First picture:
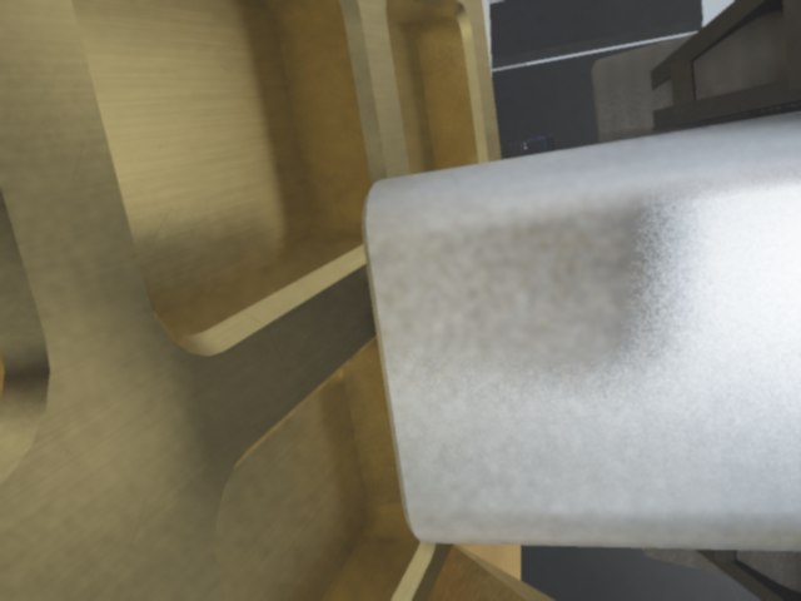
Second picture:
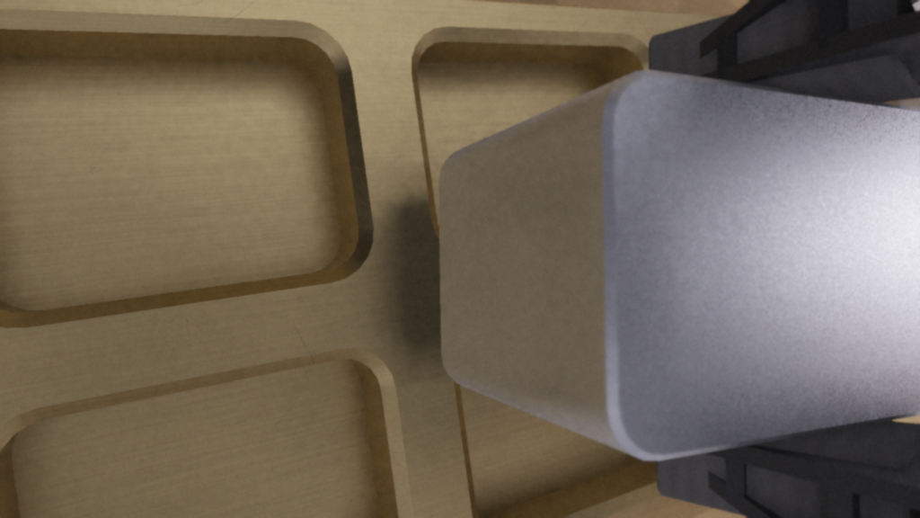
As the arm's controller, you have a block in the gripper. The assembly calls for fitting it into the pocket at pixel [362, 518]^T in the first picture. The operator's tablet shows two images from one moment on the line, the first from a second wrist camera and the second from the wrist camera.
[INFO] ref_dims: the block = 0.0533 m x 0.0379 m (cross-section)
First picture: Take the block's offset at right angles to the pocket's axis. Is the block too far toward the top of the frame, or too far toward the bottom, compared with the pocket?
Too far toward the top
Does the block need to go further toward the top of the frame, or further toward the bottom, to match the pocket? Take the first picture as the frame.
Further toward the bottom
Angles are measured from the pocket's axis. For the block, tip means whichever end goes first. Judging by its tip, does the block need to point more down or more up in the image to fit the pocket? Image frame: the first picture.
up
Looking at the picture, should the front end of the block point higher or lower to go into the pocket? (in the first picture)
higher
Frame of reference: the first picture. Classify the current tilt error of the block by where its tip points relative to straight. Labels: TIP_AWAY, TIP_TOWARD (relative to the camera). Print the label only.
TIP_TOWARD
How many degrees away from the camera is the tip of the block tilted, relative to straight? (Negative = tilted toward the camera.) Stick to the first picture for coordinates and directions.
-2°
